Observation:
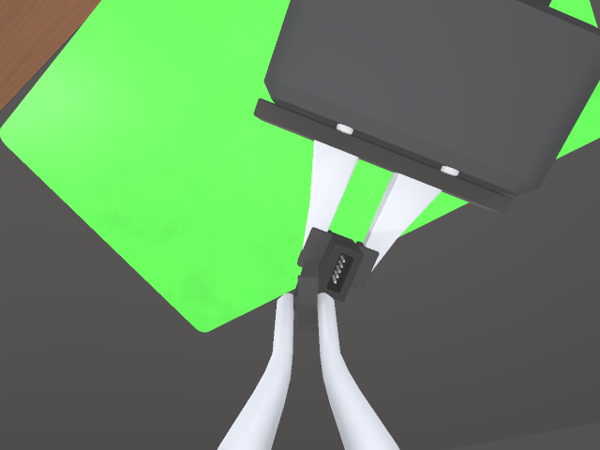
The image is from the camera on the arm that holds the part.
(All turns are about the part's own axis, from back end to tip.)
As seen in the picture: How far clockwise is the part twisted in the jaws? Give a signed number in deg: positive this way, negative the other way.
0
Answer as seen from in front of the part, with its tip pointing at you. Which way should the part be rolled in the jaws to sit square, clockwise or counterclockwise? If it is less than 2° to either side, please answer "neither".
neither
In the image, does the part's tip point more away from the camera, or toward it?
away
